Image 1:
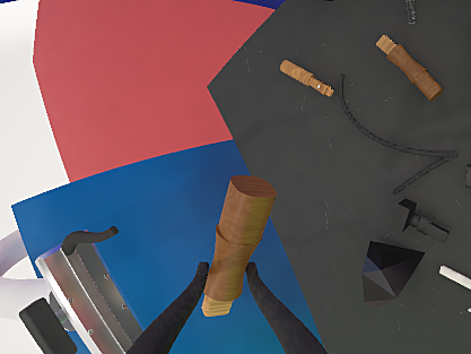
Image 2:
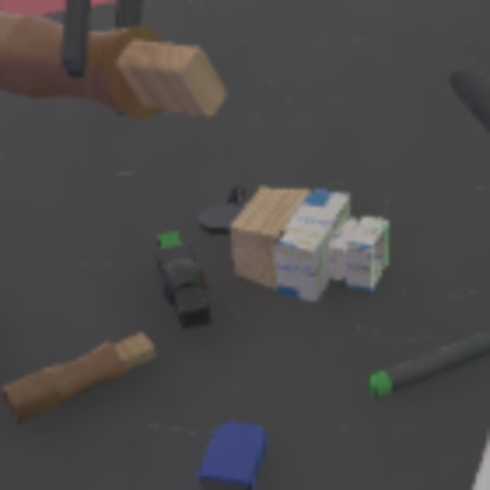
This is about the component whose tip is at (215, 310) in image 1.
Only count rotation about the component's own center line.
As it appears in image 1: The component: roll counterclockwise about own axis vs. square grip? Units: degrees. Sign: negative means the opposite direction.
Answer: 20
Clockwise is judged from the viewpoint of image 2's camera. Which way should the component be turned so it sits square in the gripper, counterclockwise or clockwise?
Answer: counterclockwise
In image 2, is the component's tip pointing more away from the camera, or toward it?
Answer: toward
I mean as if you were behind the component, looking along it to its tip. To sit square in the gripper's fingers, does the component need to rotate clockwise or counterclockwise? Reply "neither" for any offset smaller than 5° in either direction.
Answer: clockwise
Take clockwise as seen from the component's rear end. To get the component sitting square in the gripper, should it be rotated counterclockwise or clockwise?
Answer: clockwise
